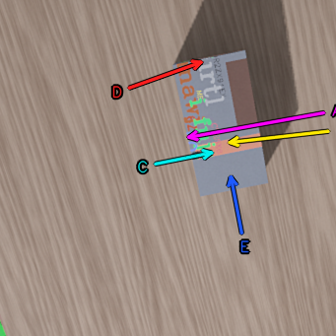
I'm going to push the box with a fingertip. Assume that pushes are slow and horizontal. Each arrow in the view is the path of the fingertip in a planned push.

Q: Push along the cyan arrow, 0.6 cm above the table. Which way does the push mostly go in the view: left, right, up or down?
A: right

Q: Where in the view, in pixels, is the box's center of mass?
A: (220, 122)

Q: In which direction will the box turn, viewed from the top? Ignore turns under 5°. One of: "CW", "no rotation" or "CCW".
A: CCW
